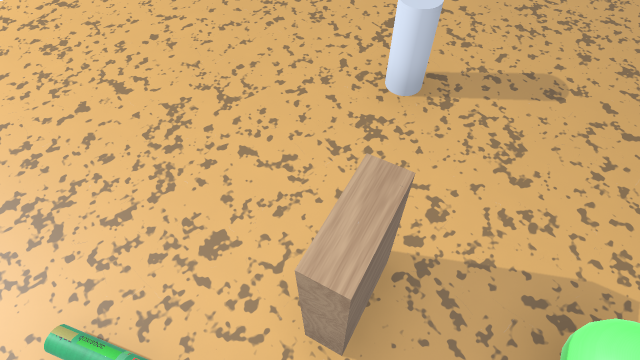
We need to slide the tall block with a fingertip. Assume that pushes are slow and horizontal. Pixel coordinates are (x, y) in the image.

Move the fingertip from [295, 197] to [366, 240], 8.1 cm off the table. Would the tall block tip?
Yes
